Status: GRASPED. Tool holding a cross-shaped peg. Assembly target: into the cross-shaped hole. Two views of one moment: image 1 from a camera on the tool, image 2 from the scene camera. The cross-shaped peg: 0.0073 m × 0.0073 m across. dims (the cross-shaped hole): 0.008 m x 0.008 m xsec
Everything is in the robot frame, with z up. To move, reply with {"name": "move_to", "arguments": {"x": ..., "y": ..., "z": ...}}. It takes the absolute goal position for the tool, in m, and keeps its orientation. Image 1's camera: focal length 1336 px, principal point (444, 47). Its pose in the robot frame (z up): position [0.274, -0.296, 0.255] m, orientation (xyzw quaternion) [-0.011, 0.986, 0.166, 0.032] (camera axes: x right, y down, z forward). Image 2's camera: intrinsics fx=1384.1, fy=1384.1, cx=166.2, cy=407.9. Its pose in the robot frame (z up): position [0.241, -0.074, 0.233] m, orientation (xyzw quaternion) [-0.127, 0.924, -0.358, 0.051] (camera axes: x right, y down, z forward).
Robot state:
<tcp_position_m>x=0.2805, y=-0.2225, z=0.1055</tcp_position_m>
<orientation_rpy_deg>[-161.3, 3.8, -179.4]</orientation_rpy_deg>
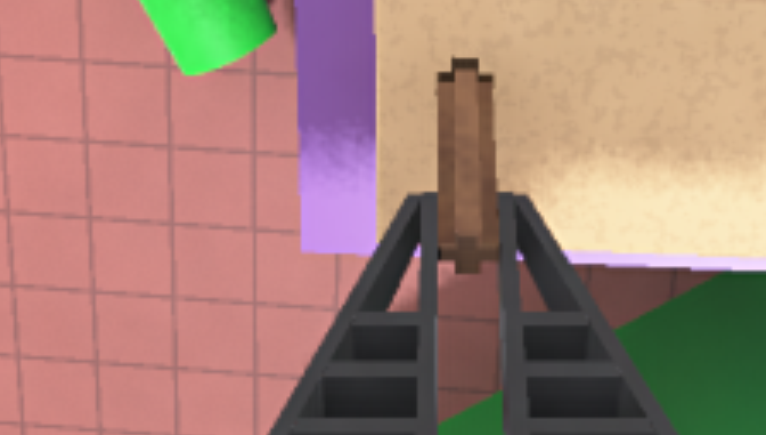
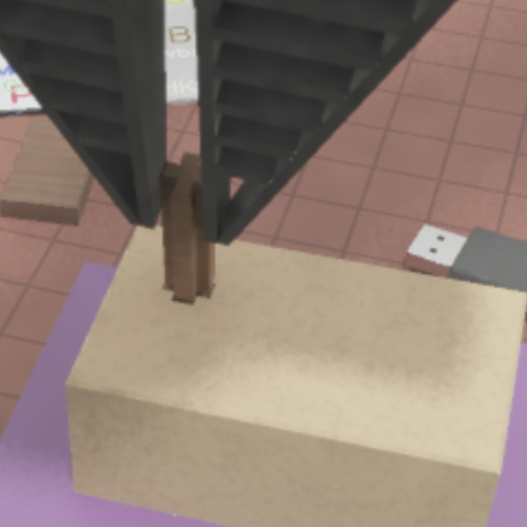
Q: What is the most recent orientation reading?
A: [-161.3, 3.8, -179.4]
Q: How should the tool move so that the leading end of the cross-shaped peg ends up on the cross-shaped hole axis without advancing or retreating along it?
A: {"name": "move_to", "arguments": {"x": 0.2807, "y": -0.2225, "z": 0.1055}}
